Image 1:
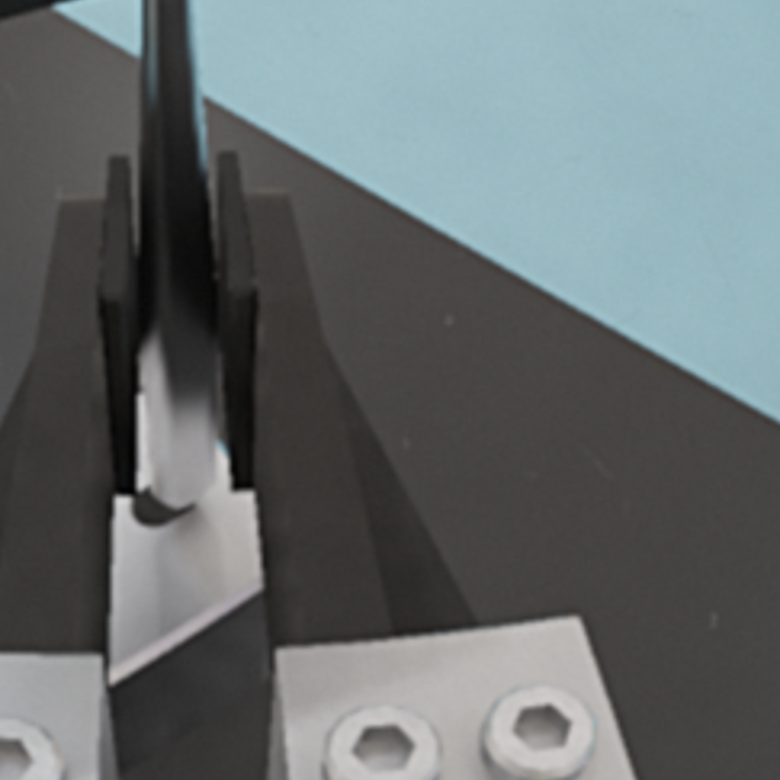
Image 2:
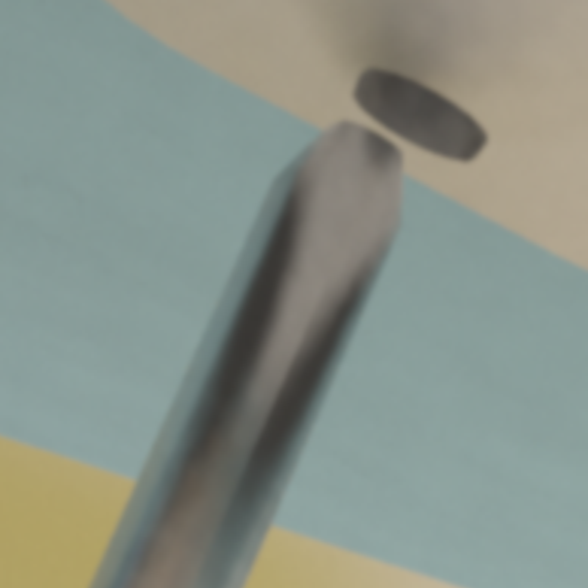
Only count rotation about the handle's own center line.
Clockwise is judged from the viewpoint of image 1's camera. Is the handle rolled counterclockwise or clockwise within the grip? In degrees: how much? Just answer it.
22 degrees counterclockwise
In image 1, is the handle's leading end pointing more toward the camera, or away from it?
Away
